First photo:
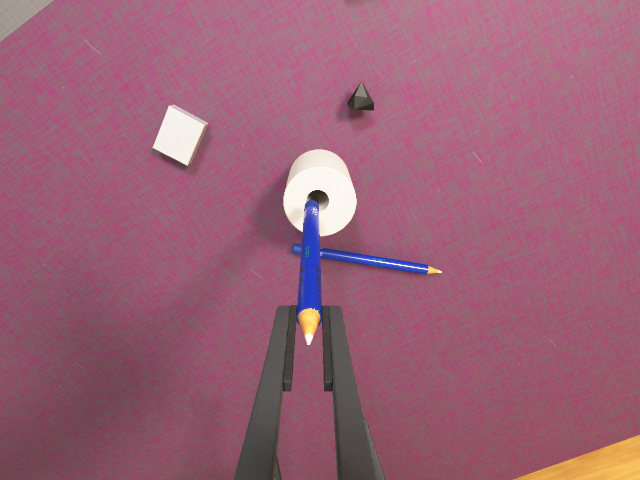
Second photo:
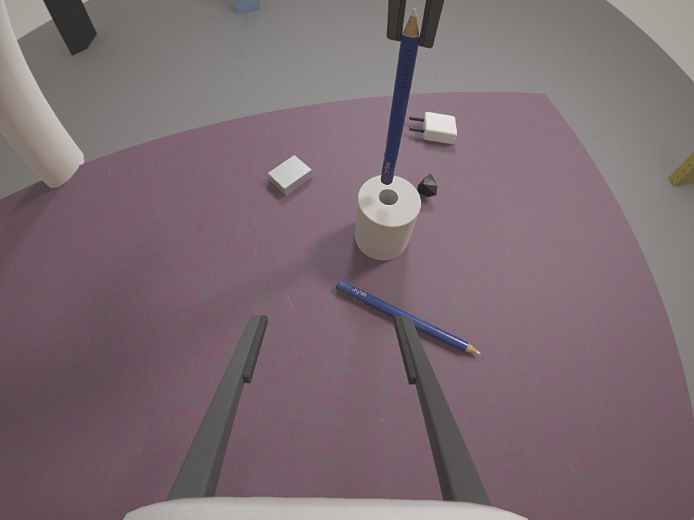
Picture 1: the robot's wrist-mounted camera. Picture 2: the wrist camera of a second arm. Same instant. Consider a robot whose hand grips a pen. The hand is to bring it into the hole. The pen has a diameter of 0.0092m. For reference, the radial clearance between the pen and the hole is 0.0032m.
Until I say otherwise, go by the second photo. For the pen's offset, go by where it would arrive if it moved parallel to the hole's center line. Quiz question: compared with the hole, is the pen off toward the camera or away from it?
Away from it
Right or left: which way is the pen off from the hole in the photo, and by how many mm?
Left, 3.8 mm
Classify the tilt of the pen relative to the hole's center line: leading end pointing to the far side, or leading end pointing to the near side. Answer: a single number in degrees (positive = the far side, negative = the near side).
0.0
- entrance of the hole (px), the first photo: x=317, y=200
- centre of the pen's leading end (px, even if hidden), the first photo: x=311, y=206
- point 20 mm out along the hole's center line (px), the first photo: x=317, y=210
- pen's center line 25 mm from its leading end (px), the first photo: x=311, y=220
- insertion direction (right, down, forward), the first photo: [-0.01, -0.40, 0.91]
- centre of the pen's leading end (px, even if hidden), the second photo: x=386, y=180
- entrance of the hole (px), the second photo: x=388, y=197
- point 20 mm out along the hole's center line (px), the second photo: x=391, y=181
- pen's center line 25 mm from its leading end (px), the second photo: x=390, y=158
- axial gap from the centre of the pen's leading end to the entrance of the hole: 16.7 mm
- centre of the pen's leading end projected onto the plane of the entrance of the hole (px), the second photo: x=384, y=193
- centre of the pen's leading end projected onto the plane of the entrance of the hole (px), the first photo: x=311, y=198
